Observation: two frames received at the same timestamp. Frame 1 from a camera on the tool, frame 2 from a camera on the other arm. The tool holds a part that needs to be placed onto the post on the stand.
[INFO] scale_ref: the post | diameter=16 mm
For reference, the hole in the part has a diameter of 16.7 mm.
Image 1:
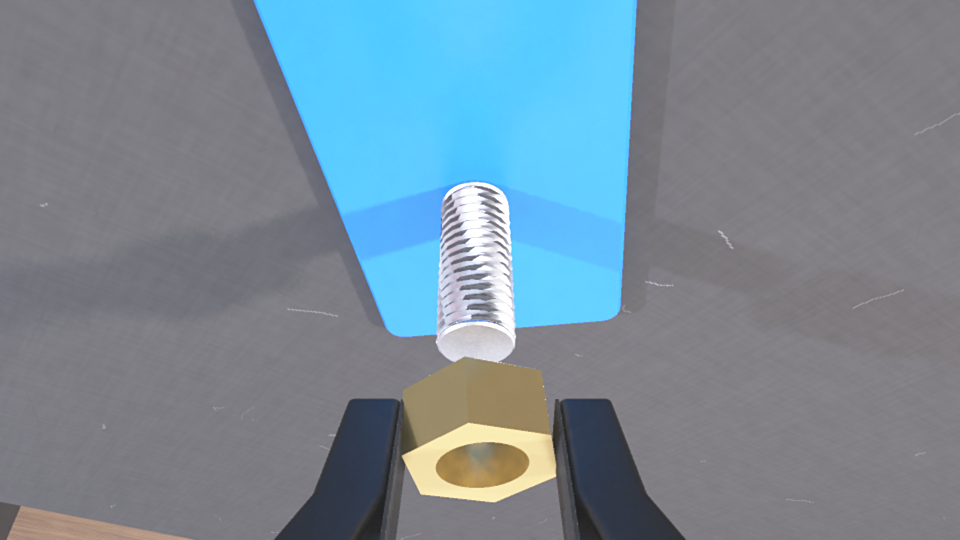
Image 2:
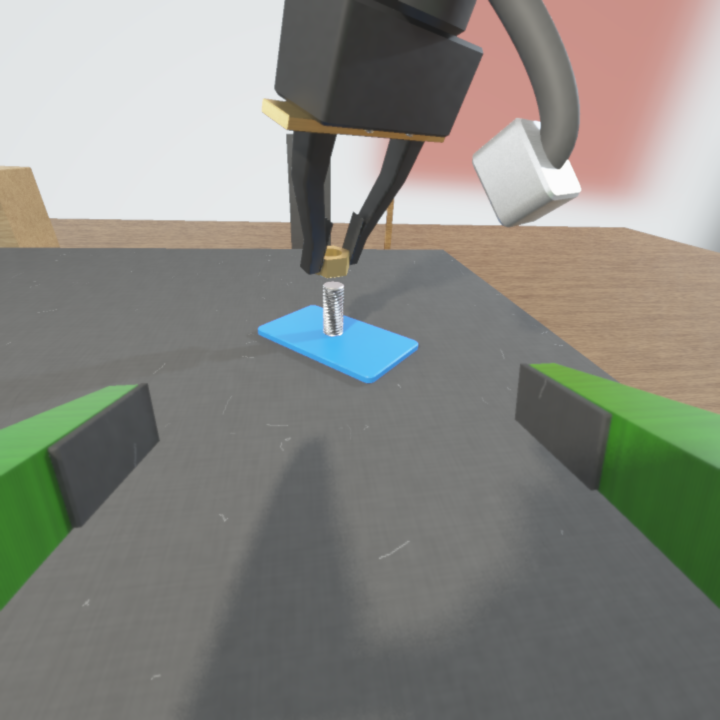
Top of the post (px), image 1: x=476, y=346
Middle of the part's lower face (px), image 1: x=477, y=400
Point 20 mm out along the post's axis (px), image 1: x=477, y=440
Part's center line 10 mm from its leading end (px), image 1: x=481, y=447
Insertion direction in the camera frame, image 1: [-0.01, -0.77, 0.64]
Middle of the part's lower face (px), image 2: x=330, y=270
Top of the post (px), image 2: x=333, y=284
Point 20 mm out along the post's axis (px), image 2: x=333, y=258
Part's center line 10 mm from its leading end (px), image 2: x=330, y=257
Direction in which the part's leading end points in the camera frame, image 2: [-0.06, 0.81, 0.58]
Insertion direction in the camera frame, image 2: [-0.04, 0.86, 0.51]
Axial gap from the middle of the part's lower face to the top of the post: 10.2 mm
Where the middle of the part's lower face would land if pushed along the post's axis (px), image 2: x=330, y=283
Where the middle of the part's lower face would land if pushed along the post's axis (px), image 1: x=477, y=355
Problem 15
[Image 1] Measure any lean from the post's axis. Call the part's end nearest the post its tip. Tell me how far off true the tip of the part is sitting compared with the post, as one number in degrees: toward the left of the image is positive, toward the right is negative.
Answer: 3.1°
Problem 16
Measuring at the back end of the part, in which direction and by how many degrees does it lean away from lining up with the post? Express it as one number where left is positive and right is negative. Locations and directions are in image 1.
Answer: -3.1°
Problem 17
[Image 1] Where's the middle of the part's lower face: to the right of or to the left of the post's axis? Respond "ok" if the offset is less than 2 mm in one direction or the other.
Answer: ok
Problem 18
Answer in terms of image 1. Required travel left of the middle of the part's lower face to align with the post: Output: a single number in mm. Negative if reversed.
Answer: +0.2
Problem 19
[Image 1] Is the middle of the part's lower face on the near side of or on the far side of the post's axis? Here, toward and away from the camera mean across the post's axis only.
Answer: Far side
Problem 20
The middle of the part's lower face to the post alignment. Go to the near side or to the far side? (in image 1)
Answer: Near side
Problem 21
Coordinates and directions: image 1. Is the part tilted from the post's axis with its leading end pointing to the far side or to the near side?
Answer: Far side
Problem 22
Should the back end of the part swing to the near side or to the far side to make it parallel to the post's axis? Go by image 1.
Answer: Far side
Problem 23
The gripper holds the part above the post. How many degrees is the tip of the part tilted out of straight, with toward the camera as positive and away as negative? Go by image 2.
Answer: -5.1°
